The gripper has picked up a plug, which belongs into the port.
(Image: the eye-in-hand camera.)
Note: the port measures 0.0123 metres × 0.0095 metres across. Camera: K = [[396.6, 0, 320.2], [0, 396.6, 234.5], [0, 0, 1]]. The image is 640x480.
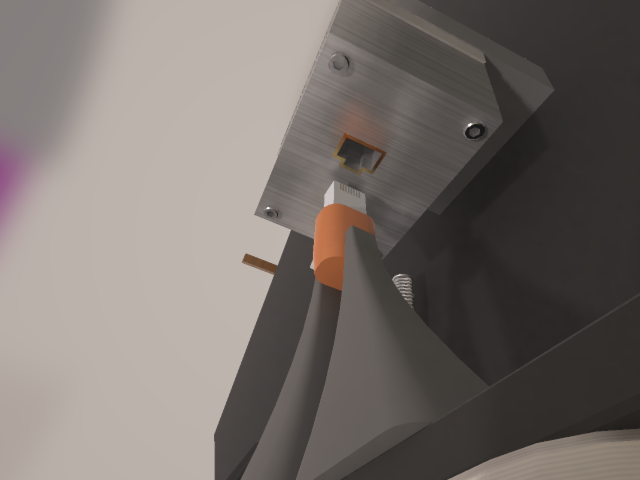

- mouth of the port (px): (359, 154)
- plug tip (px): (344, 193)
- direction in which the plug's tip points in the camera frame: [0.04, -0.67, 0.74]
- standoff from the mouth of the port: 4.2 mm
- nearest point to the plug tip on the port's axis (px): (357, 162)
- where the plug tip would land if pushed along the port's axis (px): (346, 186)
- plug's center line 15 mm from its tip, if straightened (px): (339, 224)

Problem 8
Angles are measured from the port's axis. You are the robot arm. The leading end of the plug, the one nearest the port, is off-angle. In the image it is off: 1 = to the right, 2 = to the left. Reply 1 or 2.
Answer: 2

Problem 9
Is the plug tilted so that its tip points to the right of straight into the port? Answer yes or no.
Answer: no

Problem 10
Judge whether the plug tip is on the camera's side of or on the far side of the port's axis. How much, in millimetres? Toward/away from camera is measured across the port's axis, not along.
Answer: far side, 13.3 mm

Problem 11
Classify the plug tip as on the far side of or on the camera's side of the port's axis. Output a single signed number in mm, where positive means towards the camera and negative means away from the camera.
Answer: -13.3

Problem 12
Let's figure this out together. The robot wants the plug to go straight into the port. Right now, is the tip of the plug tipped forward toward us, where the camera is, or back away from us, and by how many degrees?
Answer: Back away from us, 4 degrees.

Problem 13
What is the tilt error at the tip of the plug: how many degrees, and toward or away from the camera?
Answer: 4° away from the camera

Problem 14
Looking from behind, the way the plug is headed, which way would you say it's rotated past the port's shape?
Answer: Clockwise.

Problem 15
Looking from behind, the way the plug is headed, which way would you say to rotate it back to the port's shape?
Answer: Counterclockwise.
